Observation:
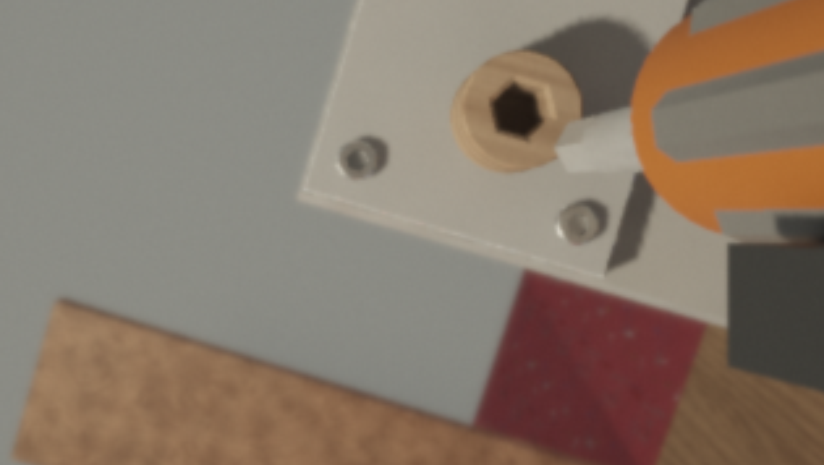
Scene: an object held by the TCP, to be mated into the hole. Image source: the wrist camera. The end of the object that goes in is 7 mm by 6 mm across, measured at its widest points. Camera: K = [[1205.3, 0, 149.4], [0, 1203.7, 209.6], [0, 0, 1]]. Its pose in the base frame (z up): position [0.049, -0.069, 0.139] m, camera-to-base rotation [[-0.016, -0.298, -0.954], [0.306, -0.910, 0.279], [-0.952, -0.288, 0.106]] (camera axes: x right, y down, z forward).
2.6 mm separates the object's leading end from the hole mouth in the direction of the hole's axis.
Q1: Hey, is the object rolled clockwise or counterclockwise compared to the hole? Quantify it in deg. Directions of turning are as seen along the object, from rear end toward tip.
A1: counterclockwise, 17°

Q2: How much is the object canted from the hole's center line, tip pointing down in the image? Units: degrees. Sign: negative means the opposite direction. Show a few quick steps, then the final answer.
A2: Tip at (581, 148)
50 mm back along its center line: (804, 108)
If it were straight, that would be at (743, 96)
The difference has a component of 12.9 px down in the image
At about 12.67 px/mm, that's 12.9 / 12.67 = 1.0 mm
Its rear end leans asin(1.0 / 50) = 1° that way, so its tip points up in the image
Final answer: -1

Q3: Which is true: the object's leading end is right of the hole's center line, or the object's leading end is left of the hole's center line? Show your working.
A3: Tip at (581, 148), hole at (522, 108)
Gap along the axis ≈ 2.6 mm
Pushed straight in, it lands at (576, 149)
Its miss has a component of 53.4 px right
Scale that way ≈ 8.4 px/mm
Offset = 53.4 / 8.4 = 6.4 mm
Final answer: right

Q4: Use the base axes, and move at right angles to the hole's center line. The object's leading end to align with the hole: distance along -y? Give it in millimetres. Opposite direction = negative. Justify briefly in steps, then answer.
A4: Move right ≈ -6.3 mm, along [0.08, 0.28, -0.96]
Move down in the image ≈ -5.1 mm, along [-0.27, -0.92, -0.29]
y: -6.3 × 0.28 + -5.1 × -0.92 = 2.9 mm
Final answer: -2.9

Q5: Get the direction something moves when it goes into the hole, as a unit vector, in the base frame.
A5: [-0.96, 0.28, 0.00]

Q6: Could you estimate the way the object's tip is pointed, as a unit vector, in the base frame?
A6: [-0.96, 0.27, 0.09]

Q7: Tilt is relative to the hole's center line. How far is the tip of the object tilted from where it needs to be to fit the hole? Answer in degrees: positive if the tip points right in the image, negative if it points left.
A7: -5°

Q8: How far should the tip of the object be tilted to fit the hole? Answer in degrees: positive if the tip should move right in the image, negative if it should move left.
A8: +5°

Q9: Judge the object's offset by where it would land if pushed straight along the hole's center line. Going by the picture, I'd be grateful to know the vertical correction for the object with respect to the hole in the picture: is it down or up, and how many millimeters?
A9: Up, 5.1 mm

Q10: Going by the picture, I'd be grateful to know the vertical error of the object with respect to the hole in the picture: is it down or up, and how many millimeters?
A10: Down, 5.1 mm
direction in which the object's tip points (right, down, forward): [0.01, 0.01, 1.00]
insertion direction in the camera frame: [0.10, 0.03, 0.99]
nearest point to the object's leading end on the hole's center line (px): (527, 106)
